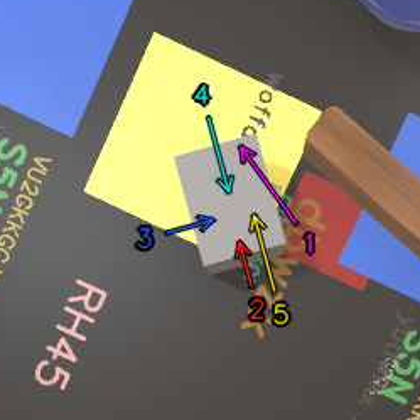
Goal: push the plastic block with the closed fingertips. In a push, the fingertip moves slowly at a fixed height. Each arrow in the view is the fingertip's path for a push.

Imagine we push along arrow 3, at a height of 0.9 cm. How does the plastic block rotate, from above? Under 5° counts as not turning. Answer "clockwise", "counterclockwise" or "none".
none

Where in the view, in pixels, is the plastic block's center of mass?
(231, 209)

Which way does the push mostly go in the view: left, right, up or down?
right

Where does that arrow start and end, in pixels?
From (166, 233) to (213, 219)
